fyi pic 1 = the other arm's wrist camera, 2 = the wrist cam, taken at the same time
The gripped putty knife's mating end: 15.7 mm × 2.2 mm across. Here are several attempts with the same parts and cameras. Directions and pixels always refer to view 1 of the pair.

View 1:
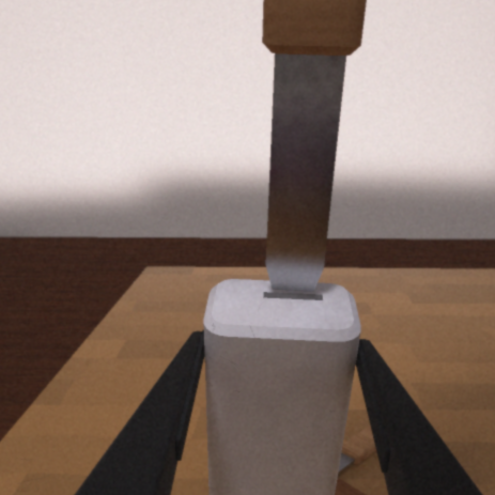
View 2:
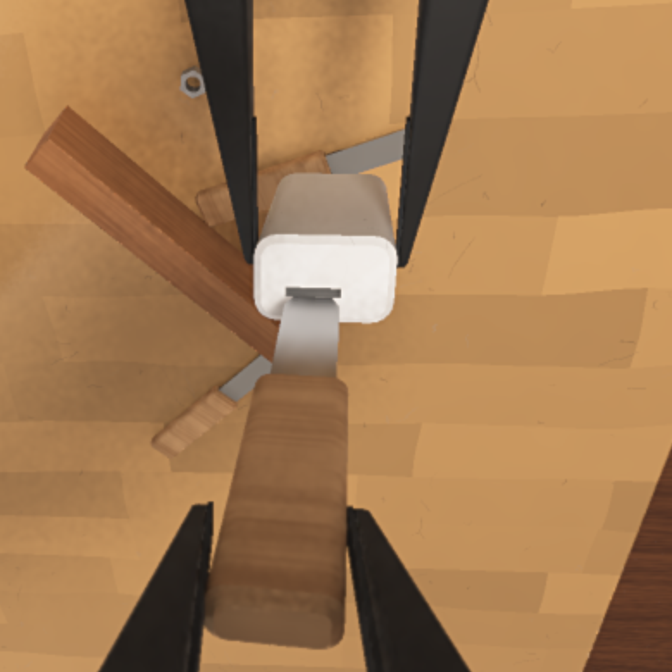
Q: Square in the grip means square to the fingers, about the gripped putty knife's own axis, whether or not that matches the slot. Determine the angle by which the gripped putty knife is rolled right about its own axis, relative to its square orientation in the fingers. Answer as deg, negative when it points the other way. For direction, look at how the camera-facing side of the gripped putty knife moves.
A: 0
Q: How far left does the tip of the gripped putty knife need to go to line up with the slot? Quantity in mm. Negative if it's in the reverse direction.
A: 0
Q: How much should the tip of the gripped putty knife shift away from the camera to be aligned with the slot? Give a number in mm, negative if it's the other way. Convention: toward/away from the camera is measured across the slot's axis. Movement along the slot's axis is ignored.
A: -2
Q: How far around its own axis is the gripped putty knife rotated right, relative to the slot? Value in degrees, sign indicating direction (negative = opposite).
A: -1
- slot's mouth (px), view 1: (293, 296)

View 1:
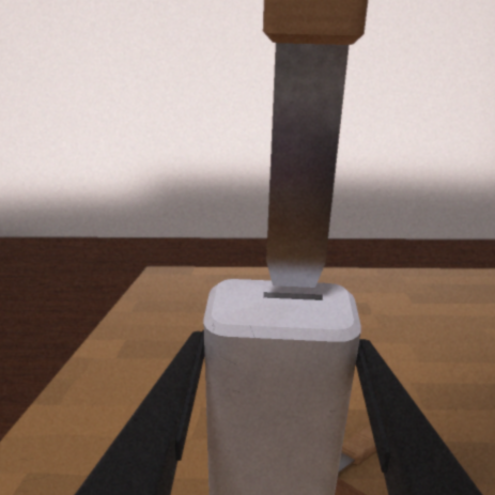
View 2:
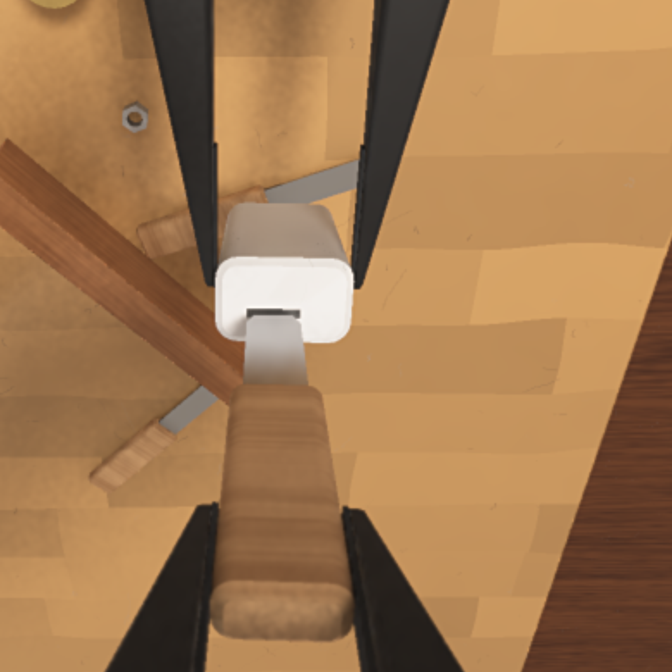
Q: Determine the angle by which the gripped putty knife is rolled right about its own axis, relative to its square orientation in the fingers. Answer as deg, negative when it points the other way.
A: 0
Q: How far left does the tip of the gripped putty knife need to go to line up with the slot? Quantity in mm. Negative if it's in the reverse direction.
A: 0
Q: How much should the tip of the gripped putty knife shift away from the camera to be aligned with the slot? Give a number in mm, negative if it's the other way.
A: 0
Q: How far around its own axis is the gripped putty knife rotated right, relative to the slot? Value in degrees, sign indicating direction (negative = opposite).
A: 0
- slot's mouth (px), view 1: (293, 296)

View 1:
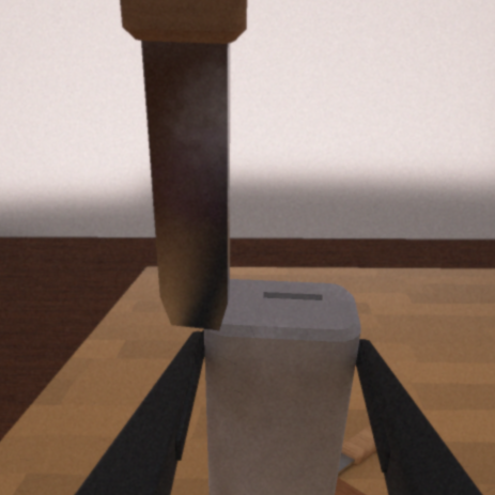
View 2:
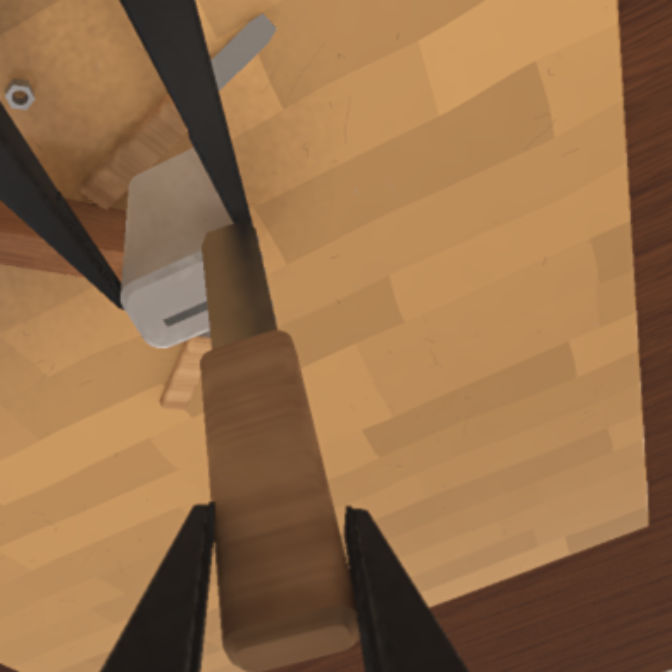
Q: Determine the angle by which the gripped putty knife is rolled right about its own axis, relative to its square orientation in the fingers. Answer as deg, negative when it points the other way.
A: 18
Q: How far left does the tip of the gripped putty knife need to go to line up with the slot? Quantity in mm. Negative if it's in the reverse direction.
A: -25
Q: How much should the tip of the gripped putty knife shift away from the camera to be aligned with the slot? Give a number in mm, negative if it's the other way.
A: 23
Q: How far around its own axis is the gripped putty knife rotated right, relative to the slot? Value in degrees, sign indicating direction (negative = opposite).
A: -7
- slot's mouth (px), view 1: (293, 296)

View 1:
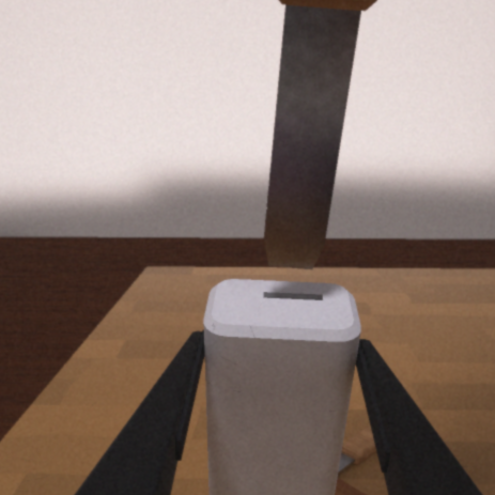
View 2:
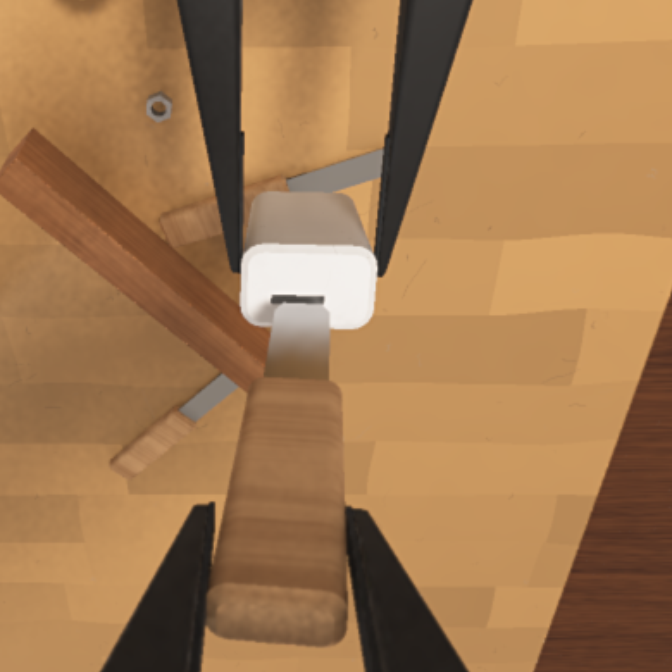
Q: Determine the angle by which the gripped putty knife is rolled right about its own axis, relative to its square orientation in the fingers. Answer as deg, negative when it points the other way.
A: 0
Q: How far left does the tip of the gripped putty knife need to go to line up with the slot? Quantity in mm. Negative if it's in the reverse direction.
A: -1
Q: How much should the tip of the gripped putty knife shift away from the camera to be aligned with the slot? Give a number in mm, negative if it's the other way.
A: 2
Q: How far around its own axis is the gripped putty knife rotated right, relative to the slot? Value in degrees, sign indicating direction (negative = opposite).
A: 0
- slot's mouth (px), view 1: (293, 296)

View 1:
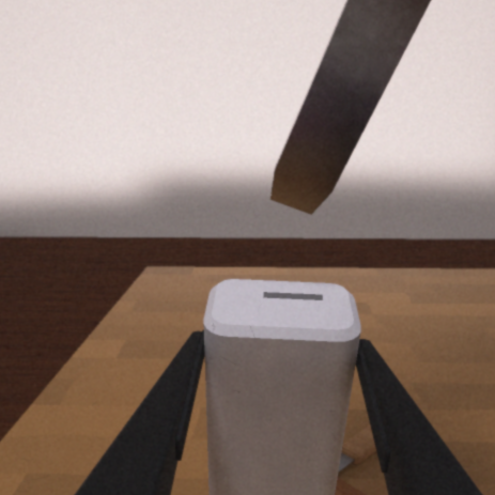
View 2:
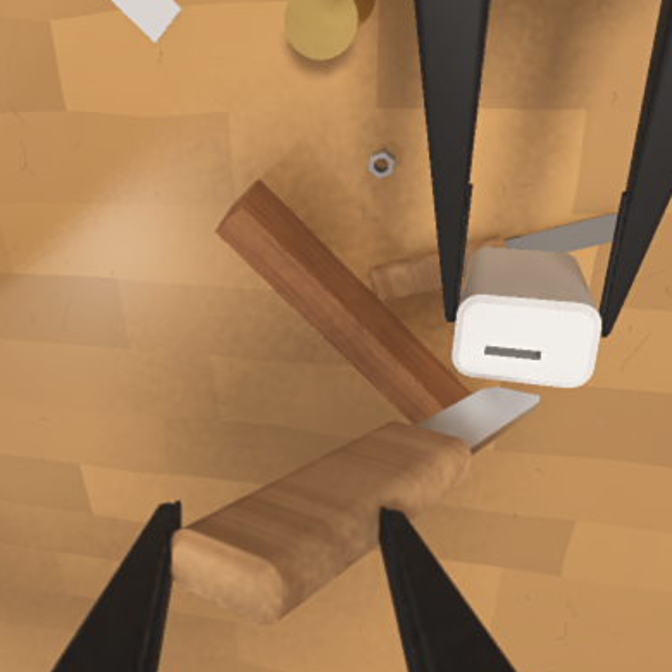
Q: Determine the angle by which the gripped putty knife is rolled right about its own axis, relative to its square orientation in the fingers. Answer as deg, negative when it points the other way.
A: -3
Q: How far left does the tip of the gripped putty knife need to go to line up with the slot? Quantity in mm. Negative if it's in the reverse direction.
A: -2
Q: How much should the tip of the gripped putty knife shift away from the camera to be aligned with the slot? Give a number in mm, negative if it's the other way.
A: -4
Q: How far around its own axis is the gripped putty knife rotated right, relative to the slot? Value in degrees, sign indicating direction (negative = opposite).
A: 0
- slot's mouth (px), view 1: (293, 296)

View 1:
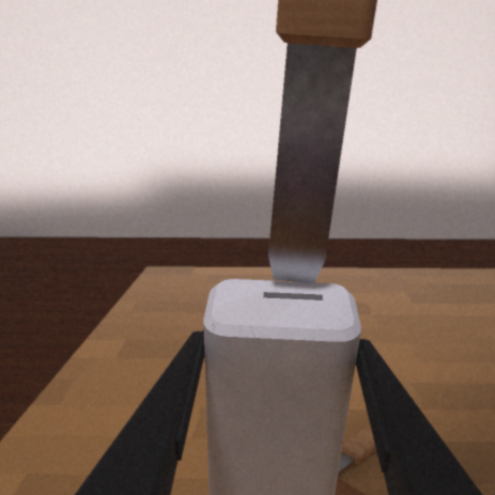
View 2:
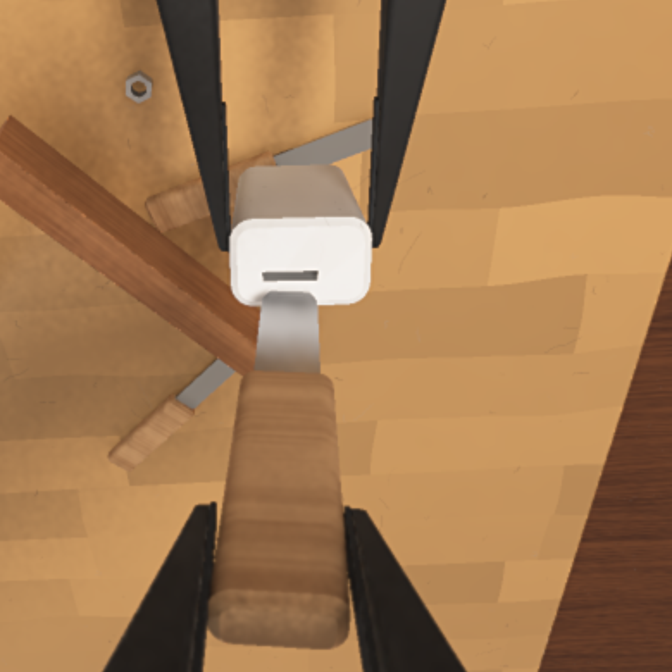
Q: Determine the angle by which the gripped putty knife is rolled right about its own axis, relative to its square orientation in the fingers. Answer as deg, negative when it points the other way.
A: 0
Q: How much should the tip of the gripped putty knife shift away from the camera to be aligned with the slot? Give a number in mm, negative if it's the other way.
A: -4
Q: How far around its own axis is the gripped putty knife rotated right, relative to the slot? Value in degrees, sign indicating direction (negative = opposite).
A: -2
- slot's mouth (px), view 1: (293, 296)
